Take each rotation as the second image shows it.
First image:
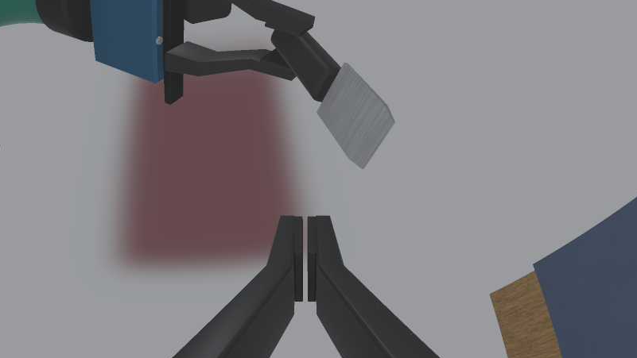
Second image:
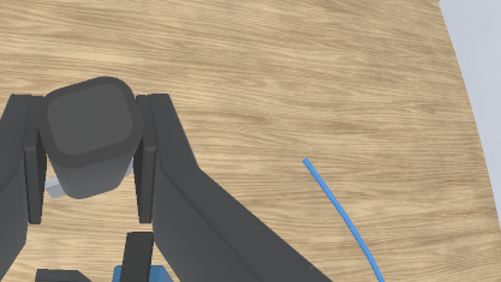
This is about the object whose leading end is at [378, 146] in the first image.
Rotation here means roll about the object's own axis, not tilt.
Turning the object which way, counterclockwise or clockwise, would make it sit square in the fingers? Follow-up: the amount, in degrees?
17 degrees clockwise
